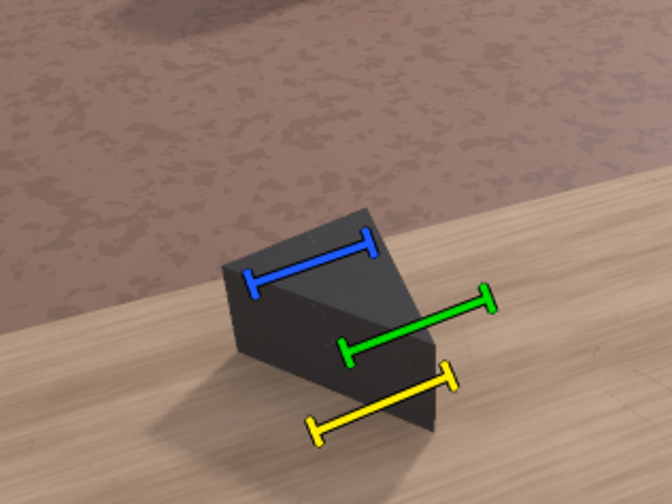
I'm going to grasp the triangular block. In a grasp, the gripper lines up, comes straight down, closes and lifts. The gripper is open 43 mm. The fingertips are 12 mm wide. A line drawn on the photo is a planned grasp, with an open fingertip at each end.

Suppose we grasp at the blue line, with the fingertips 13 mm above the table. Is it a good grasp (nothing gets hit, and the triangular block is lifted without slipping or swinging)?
No.
